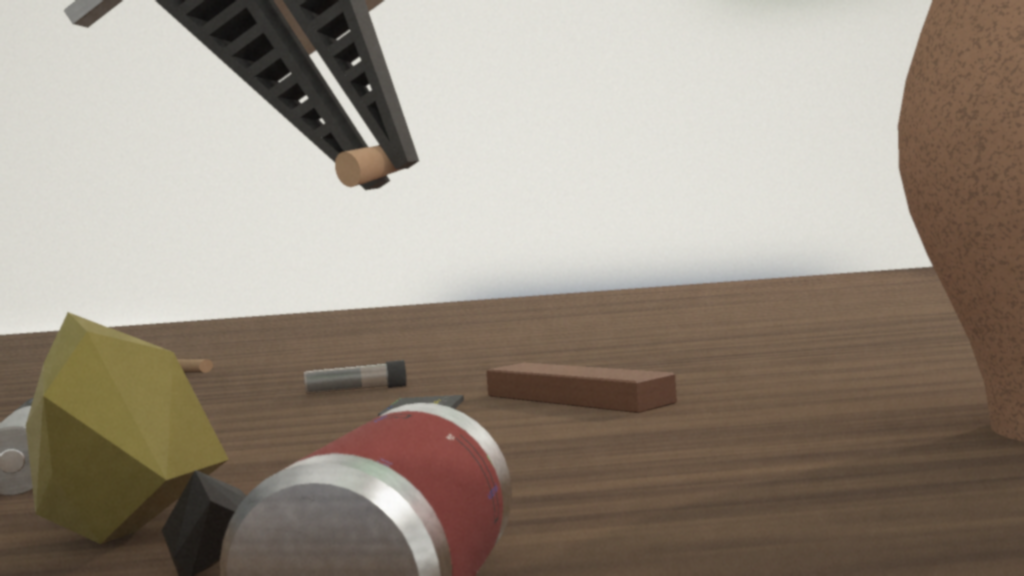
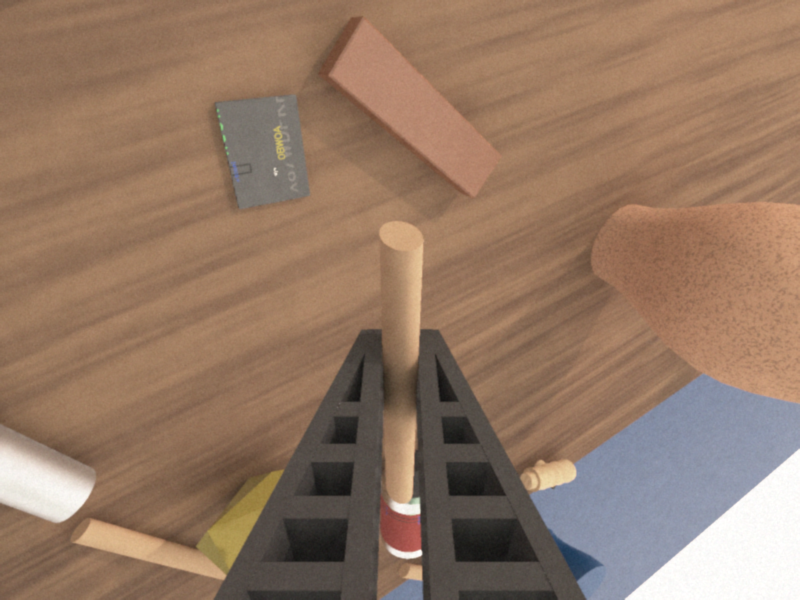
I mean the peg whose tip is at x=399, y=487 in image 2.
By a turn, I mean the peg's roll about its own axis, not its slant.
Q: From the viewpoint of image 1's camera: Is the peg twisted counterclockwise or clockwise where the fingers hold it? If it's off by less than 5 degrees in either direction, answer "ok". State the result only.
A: clockwise
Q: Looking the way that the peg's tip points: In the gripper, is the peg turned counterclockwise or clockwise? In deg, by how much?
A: counterclockwise, 18.5 degrees
